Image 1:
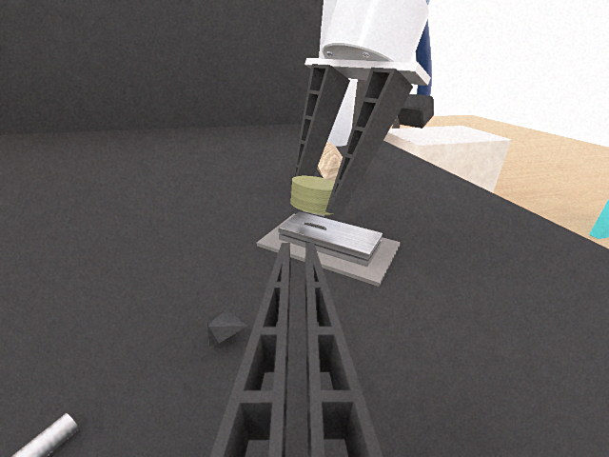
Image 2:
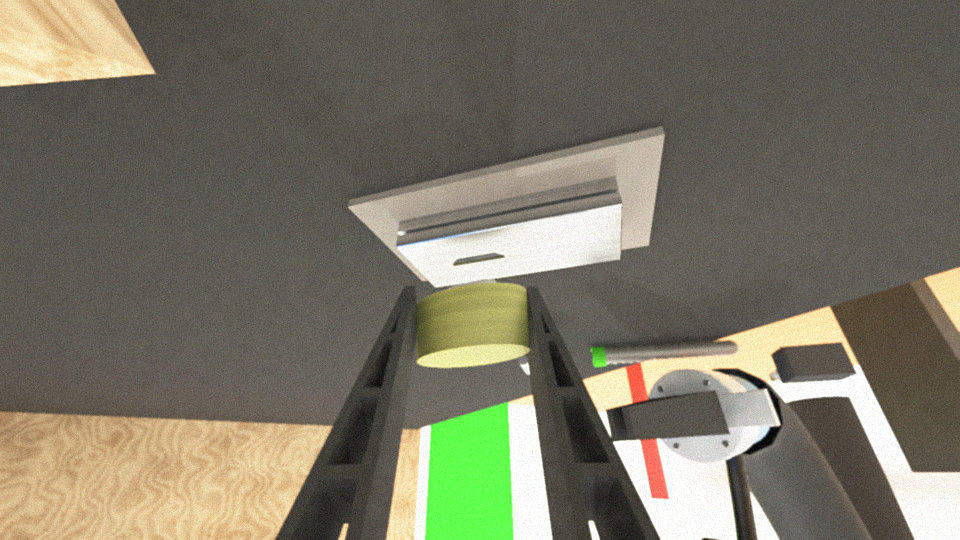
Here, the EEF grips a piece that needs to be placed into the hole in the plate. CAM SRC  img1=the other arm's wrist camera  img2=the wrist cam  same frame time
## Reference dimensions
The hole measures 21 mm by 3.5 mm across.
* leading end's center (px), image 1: [313, 213]
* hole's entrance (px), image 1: [315, 225]
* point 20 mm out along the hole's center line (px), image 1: [316, 205]
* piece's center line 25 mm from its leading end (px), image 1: [315, 186]
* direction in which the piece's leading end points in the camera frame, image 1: [-0.04, 0.85, 0.52]
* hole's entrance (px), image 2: [477, 258]
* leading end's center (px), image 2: [469, 283]
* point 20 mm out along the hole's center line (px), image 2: [477, 305]
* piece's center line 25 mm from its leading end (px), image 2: [471, 347]
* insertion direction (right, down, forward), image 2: [-0.01, -0.88, 0.48]
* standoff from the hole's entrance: 0.011 m
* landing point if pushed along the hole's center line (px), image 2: [469, 258]
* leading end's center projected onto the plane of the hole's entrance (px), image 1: [313, 224]
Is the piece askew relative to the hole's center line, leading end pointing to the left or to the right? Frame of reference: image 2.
left
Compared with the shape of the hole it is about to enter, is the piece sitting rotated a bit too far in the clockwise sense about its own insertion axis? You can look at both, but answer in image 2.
No
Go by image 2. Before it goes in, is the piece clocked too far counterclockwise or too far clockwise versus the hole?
counterclockwise
